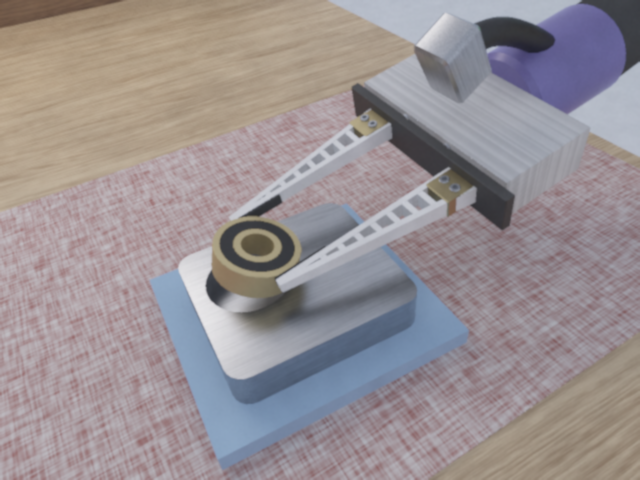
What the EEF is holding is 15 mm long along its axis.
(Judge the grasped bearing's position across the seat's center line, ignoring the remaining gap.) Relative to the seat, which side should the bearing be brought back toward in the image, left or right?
Left
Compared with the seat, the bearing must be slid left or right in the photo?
Left
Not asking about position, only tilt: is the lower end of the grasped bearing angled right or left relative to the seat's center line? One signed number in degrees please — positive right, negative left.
-14
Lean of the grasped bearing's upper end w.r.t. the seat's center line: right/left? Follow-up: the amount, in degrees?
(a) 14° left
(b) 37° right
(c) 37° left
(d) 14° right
d
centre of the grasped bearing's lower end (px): (254, 265)
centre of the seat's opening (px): (248, 278)
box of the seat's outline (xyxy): [205, 249, 291, 311]
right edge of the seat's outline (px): (290, 268)
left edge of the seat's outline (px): (205, 289)
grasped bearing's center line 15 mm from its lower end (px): (257, 245)
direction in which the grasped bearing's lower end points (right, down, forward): [-0.18, 0.73, 0.66]
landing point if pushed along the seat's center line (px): (257, 275)
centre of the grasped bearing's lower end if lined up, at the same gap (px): (245, 269)
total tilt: 14°
